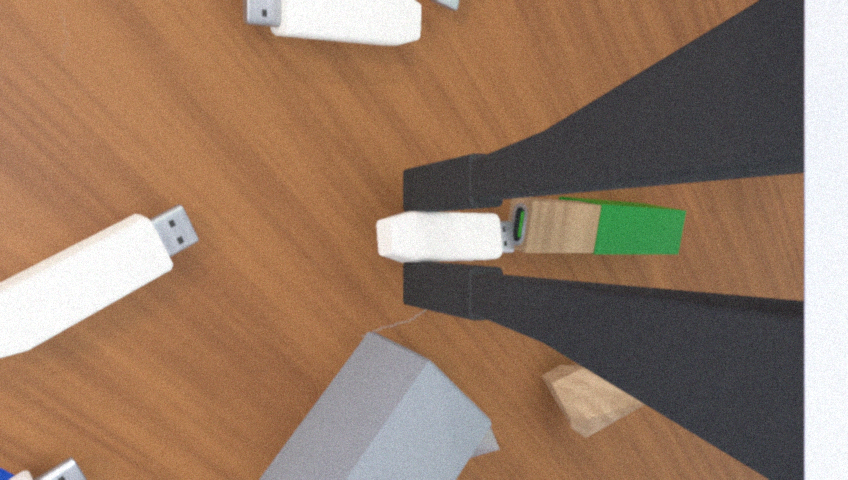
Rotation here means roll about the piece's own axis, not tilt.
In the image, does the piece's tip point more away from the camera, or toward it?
away
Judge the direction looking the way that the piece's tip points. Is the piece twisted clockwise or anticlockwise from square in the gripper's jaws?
anticlockwise
